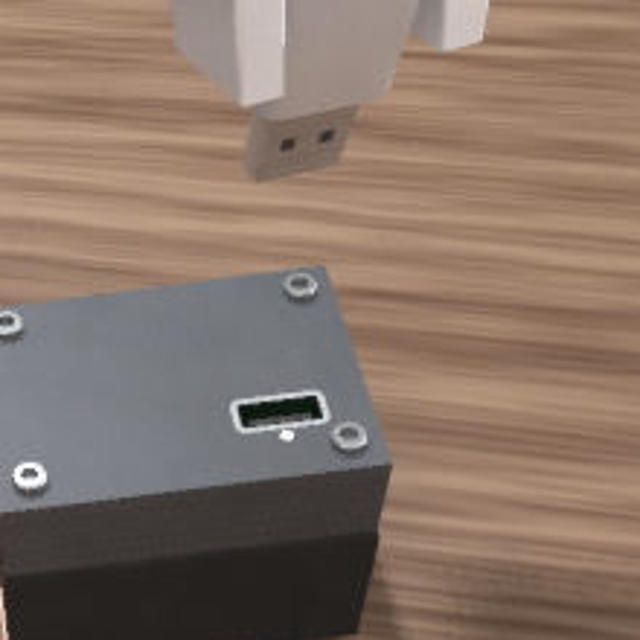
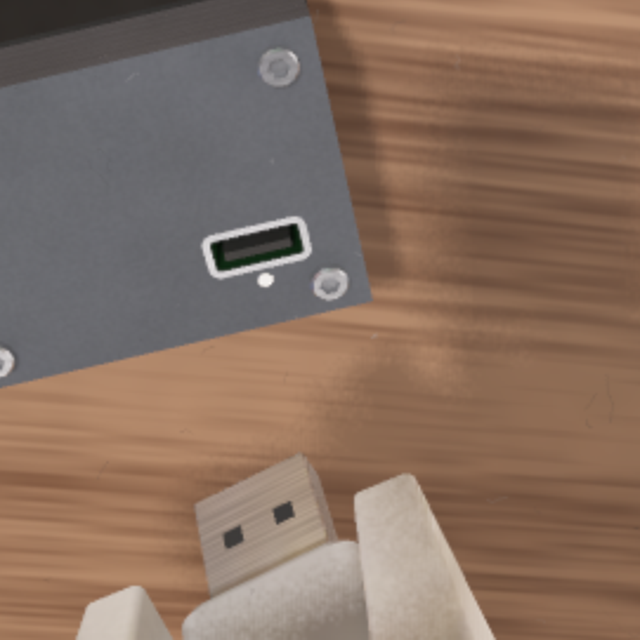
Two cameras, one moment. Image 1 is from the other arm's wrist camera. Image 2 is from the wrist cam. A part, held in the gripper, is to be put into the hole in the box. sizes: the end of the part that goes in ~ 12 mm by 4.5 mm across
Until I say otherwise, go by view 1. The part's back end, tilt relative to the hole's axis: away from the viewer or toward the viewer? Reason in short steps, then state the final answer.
If it were straight, the part would be seen about 54° from end-on
It's seen about 49° from end-on
Its back end leans 54 - 49 = 5° toward the viewer, so its tip points away from the viewer
Answer: toward
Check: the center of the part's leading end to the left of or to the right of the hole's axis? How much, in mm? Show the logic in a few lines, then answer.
Tip at (289, 163), hole at (279, 411)
Gap along the axis ≈ 44.8 mm
Pushed straight in, it lands at (260, 410)
Its miss has a component of 19.3 px to the left
Scale that way ≈ 6.55 px/mm
Offset = 19.3 / 6.55 = 2.9 mm
Answer: 2.9 mm left
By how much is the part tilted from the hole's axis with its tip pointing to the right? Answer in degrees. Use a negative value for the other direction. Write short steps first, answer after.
Tip at (289, 163)
20 mm back along its center line: (329, 30)
If it were straight, that would be at (306, 18)
The difference has a component of 24.2 px to the right
At about 8.68 px/mm, that's 24.2 / 8.68 = 2.8 mm
Its back end leans asin(2.8 / 20) = 8° that way, so its tip points to the left
Answer: -8
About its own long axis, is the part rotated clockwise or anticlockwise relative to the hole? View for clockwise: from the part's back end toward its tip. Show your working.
Across its tip, its midline runs from (246, 172) to (331, 154)
Matched to the hole, that would run from (244, 165) to (334, 161)
So it's rolled about 12° anticlockwise
Answer: anticlockwise
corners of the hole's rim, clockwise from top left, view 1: (235, 405), (316, 395), (324, 418), (242, 429)
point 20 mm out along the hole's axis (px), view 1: (292, 312)
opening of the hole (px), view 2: (257, 247)
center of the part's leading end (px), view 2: (256, 488)
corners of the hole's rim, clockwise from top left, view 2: (208, 242), (297, 221), (305, 252), (217, 272)
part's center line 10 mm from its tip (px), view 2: (277, 577)
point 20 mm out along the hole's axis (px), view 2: (267, 335)
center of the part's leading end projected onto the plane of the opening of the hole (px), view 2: (236, 246)
